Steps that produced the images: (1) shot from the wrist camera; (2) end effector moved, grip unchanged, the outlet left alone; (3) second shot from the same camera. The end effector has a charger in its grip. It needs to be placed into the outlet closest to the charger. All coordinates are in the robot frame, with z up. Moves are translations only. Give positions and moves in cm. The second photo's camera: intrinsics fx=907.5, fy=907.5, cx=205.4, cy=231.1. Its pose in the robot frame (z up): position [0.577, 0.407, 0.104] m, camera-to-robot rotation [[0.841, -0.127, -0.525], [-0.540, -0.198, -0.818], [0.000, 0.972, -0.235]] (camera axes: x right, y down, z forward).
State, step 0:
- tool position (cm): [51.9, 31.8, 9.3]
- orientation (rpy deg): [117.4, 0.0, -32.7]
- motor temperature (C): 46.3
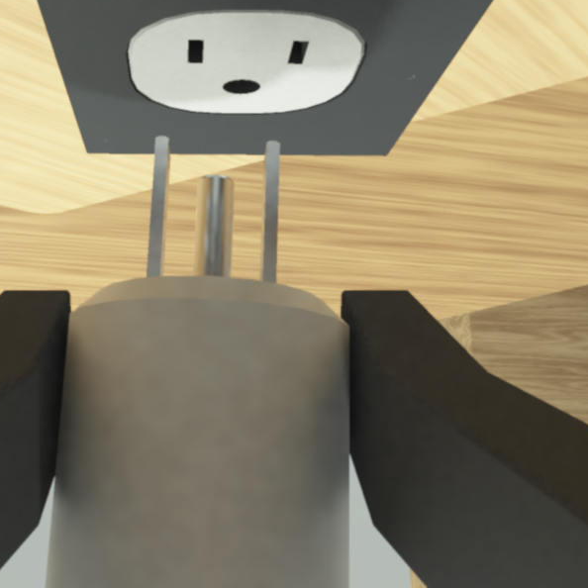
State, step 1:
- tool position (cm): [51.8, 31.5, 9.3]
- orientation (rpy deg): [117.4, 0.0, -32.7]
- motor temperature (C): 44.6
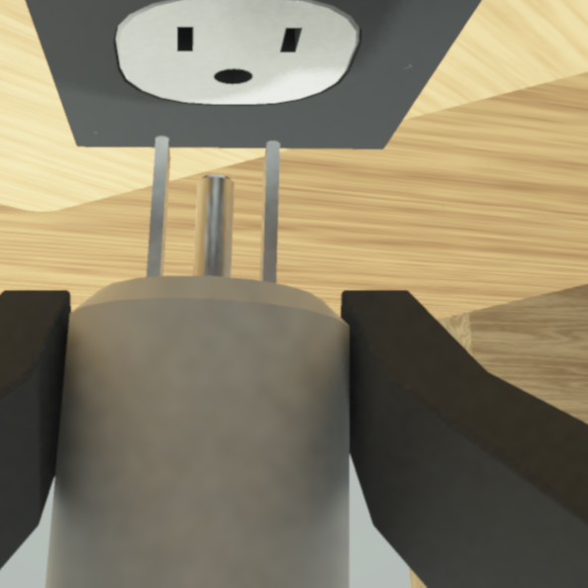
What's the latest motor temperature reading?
44.6 C

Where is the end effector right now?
[51.8, 31.5, 9.3]

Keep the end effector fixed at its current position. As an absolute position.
[51.8, 31.5, 9.3]

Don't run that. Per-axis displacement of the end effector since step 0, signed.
[-0.1, -0.3, 0.0]
